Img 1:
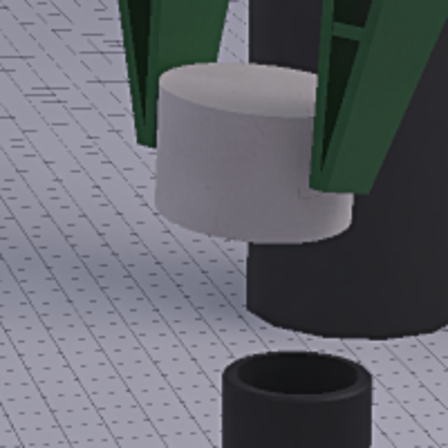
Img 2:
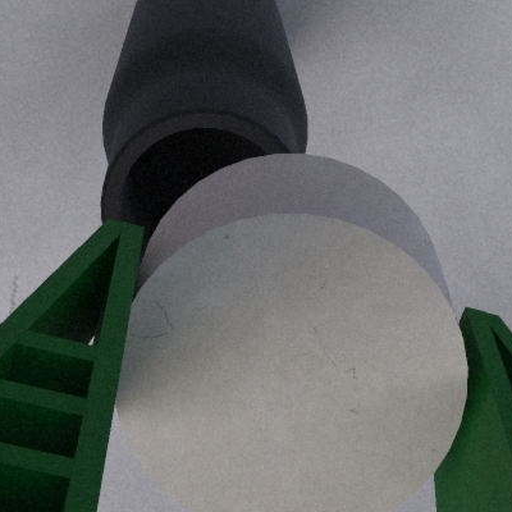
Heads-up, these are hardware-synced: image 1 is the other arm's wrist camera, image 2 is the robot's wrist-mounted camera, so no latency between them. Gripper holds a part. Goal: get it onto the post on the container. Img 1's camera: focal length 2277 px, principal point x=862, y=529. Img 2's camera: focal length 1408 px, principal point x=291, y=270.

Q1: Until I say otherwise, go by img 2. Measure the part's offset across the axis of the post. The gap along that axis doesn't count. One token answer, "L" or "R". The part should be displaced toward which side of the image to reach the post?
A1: L

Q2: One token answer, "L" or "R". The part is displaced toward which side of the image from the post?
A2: R

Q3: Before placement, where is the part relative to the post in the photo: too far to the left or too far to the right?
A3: It's too far to the right.

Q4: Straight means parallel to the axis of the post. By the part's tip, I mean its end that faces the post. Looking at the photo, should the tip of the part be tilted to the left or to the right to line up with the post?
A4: To the left.

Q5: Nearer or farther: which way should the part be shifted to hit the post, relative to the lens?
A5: Nearer
